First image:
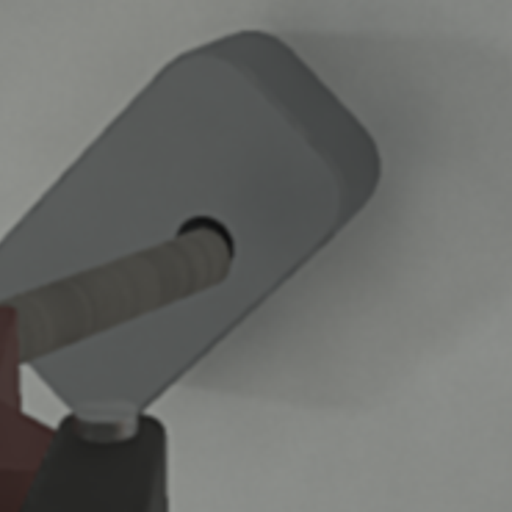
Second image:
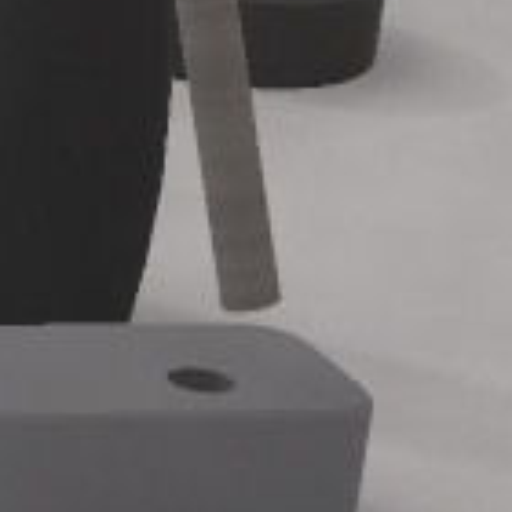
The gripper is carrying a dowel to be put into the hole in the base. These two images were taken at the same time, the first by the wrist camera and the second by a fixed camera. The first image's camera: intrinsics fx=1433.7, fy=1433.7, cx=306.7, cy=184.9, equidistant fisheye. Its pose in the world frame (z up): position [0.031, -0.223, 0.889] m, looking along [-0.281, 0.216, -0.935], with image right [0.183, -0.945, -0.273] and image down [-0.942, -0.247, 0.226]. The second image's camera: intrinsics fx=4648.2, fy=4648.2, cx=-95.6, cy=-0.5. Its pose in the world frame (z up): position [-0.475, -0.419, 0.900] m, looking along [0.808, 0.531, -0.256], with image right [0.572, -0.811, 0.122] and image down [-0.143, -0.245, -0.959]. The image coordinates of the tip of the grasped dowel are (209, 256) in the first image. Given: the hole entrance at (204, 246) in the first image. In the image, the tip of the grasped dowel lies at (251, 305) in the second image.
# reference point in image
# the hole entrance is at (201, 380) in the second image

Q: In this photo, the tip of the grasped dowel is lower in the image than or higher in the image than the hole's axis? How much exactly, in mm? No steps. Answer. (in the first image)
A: 1.7 mm higher

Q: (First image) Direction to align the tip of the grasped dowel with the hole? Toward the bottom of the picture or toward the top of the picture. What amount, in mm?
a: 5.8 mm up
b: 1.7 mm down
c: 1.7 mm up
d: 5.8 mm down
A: b

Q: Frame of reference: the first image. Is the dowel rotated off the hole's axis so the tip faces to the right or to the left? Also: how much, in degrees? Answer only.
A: 17 deg right

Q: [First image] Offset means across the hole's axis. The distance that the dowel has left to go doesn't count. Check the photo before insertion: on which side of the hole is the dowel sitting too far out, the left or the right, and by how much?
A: The right, 4.1 mm

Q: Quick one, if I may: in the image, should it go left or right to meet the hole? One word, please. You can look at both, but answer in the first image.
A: left
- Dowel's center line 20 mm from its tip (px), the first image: (98, 299)
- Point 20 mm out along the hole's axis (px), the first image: (145, 292)
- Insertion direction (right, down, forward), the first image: [0.27, -0.23, 0.94]
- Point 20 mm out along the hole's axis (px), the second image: (225, 216)
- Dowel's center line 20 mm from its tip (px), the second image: (226, 135)
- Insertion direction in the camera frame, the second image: [-0.12, 0.96, 0.26]
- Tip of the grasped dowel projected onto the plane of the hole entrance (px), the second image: (239, 385)
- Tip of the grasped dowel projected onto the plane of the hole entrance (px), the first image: (235, 235)
